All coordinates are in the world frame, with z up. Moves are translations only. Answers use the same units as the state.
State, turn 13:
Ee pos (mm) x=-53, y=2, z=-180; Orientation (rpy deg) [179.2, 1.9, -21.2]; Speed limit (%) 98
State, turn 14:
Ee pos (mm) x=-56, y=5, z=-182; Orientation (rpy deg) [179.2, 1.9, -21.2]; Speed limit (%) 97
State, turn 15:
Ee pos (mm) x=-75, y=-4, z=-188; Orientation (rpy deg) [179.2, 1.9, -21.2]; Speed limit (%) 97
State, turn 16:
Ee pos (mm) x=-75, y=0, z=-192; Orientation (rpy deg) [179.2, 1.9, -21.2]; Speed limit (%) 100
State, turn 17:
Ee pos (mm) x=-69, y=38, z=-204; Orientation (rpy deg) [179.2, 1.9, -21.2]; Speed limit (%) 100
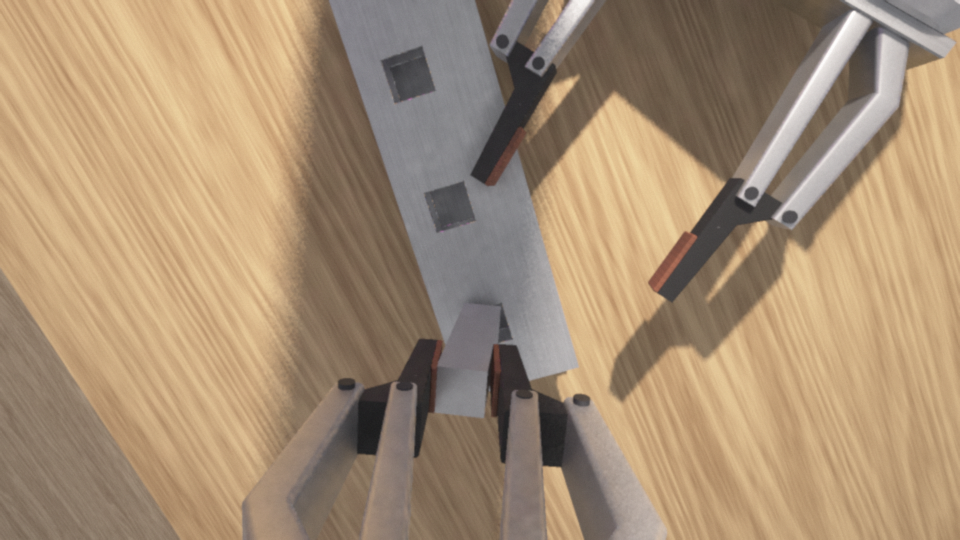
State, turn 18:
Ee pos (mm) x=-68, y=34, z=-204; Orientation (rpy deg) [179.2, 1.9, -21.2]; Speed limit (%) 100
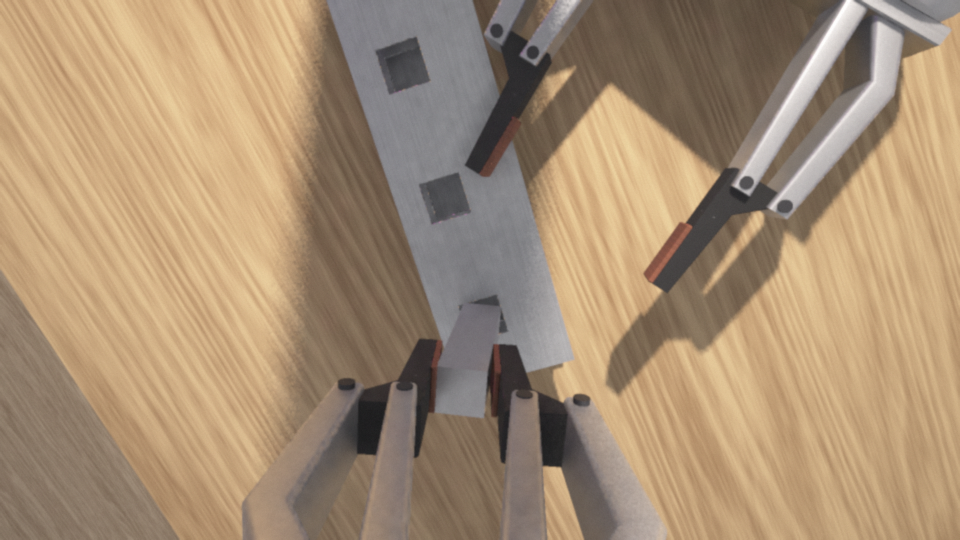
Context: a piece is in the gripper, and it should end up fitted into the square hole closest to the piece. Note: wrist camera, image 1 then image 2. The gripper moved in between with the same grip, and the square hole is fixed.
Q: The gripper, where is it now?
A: x=-68, y=34, z=-204

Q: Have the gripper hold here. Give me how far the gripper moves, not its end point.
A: x=0, y=0, z=0

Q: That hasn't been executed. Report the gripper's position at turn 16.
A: x=-75, y=0, z=-192
